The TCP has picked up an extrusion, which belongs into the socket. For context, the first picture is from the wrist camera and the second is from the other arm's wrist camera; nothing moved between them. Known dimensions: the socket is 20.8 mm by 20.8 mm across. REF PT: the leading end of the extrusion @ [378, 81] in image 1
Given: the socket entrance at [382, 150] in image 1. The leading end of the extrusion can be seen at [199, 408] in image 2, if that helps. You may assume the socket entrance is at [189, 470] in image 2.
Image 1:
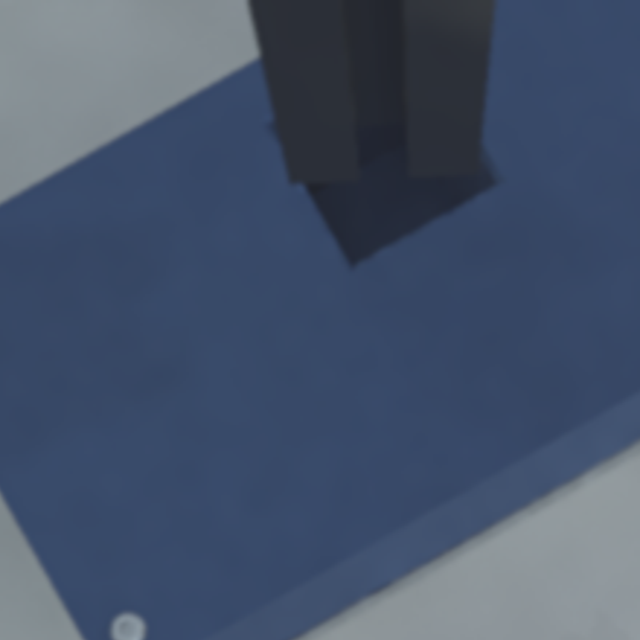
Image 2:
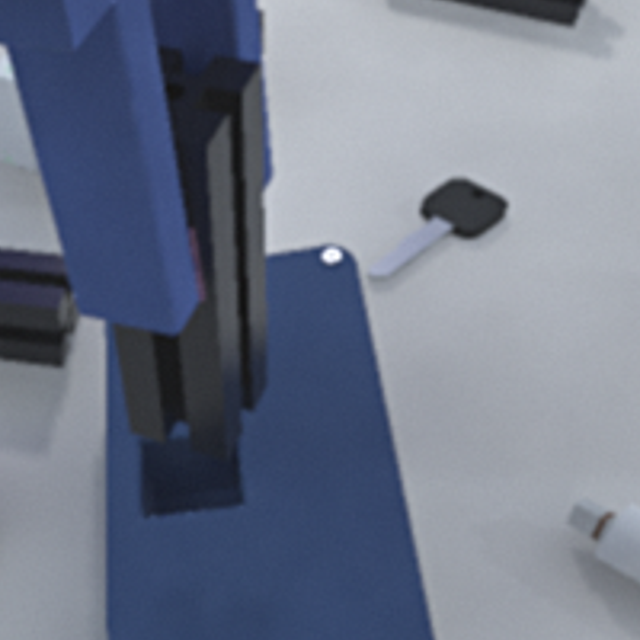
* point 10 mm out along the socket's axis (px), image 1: [379, 97]
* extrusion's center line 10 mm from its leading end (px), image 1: [374, 20]
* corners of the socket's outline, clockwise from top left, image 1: [266, 119], [413, 36], [497, 180], [350, 264]
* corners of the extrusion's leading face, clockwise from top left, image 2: [173, 359], [267, 385], [227, 461], [130, 432]
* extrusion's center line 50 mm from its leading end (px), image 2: [180, 198]
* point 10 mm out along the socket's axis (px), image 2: [182, 438]
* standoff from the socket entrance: 20.3 mm
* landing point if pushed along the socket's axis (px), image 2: [212, 476]
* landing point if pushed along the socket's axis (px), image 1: [384, 192]

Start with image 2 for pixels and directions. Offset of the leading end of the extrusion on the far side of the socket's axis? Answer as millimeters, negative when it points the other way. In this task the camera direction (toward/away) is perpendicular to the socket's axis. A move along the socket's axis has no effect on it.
-2.8

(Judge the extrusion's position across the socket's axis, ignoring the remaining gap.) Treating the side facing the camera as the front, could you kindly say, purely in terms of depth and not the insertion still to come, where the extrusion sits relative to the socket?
In front of it

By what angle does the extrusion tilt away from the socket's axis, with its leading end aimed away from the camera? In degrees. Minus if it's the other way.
2.9

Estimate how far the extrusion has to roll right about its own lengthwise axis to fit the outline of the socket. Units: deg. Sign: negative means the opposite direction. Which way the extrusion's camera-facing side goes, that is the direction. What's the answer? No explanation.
26.7

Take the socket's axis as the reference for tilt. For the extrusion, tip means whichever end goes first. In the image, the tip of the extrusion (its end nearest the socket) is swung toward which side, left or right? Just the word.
left
